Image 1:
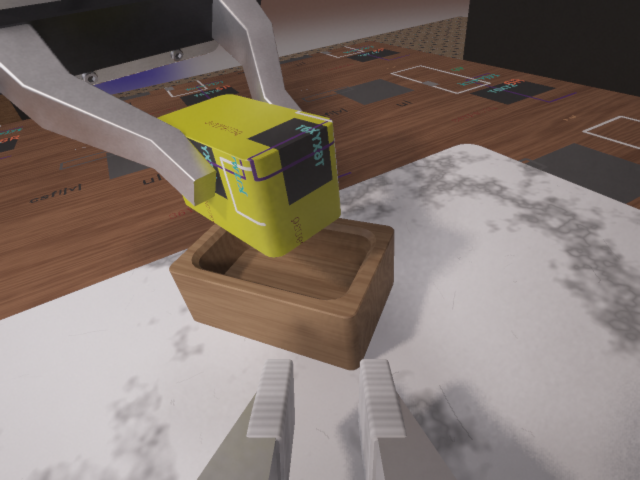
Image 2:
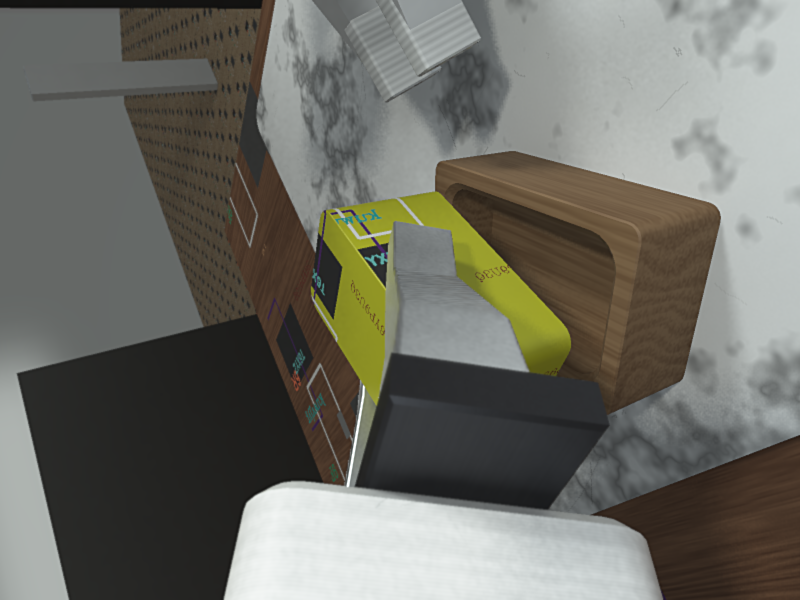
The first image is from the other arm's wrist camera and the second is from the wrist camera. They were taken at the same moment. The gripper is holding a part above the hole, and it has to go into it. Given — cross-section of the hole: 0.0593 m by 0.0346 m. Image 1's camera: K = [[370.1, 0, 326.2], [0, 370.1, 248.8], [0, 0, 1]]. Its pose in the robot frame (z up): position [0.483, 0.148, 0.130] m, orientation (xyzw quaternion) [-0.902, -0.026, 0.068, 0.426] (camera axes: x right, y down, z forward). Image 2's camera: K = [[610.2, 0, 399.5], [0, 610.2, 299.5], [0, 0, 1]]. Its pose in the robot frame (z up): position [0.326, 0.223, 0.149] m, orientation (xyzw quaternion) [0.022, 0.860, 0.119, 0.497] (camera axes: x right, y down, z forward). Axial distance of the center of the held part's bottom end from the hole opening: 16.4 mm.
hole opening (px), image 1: (283, 247)
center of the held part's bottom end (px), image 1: (258, 207)

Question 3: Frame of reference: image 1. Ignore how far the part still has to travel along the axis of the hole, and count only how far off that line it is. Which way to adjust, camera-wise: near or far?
Near.

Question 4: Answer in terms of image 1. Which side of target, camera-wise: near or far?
Far.
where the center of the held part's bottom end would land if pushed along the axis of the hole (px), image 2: (529, 286)

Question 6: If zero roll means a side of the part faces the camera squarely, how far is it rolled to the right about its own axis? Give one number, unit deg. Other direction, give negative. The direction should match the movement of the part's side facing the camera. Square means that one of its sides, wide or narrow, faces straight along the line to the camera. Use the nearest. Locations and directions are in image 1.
+30.2
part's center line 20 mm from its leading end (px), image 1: (244, 152)

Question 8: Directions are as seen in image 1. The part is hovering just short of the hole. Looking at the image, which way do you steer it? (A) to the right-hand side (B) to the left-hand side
A

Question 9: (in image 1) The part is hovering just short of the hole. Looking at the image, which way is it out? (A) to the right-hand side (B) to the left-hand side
B
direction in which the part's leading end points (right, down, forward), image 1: [0.10, 0.77, 0.63]
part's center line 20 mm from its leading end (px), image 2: (407, 321)

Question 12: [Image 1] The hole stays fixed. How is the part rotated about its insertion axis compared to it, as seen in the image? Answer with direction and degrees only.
clockwise 20.8 degrees

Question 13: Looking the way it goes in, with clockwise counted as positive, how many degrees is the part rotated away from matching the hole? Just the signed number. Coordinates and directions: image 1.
+20.8
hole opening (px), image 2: (511, 276)
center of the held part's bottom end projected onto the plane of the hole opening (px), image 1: (268, 244)
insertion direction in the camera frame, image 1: [0.10, 0.77, 0.63]
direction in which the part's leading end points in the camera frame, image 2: [0.85, -0.23, 0.48]
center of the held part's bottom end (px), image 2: (478, 300)
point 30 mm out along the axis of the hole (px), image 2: (415, 302)
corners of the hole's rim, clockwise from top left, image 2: (447, 185), (612, 247), (590, 386), (443, 295)
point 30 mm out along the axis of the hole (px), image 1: (266, 174)
